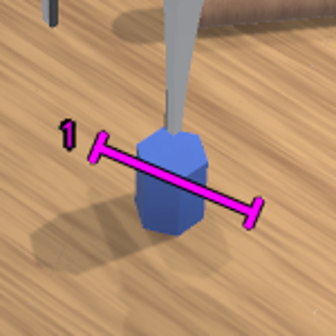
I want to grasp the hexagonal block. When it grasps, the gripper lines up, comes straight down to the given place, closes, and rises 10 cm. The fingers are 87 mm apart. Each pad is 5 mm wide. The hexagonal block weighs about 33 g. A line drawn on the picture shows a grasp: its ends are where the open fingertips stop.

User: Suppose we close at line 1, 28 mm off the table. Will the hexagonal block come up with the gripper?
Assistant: Yes
